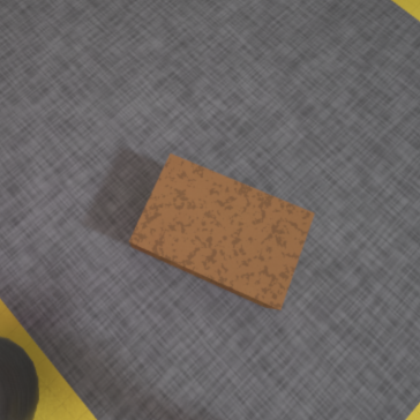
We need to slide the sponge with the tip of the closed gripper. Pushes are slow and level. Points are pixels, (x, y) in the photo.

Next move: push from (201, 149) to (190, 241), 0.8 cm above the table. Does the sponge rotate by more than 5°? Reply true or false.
true
